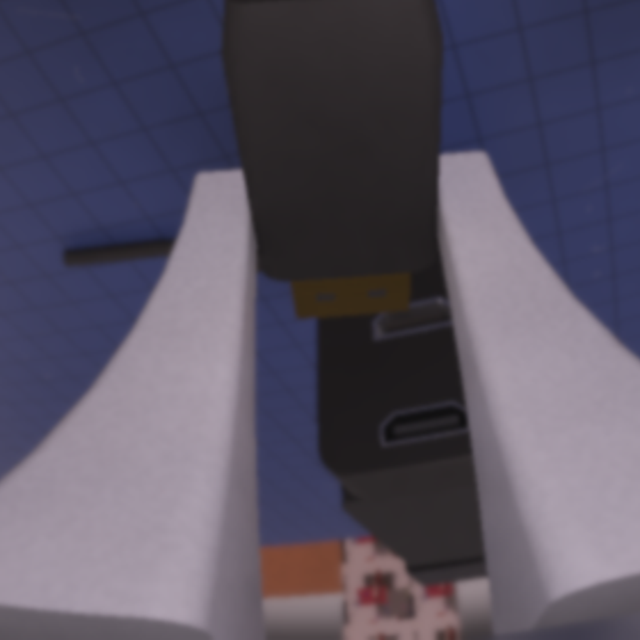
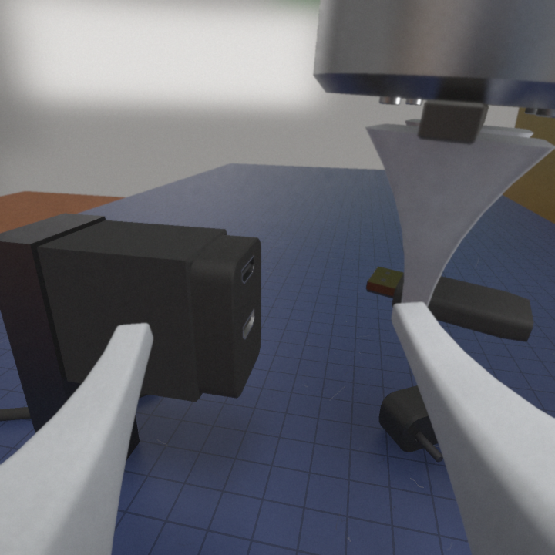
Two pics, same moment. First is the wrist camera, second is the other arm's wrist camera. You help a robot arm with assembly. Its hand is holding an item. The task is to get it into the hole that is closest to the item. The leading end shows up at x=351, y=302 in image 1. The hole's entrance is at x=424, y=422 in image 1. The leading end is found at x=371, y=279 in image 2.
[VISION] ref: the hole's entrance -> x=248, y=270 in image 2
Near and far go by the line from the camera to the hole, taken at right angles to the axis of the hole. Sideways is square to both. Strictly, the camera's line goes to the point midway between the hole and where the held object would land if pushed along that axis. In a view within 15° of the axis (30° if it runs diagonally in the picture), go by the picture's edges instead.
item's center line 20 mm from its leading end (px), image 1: x=343, y=188
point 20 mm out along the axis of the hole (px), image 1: x=394, y=372
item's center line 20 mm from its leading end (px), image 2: x=434, y=295
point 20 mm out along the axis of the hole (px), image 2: x=304, y=275
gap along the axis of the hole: 42 mm
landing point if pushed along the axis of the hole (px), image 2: x=248, y=268
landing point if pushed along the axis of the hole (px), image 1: x=426, y=427

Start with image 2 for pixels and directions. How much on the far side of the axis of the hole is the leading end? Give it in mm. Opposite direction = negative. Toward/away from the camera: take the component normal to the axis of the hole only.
-1

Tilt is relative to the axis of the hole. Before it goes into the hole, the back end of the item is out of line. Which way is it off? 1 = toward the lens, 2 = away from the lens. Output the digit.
1

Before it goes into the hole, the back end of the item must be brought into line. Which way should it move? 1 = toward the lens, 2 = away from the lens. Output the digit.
2

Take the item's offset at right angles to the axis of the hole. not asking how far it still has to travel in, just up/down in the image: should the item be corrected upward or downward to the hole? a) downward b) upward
a

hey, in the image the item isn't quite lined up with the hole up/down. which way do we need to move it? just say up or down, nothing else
down

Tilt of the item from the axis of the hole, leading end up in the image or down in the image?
up

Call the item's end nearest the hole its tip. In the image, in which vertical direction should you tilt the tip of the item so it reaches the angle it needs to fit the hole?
Down
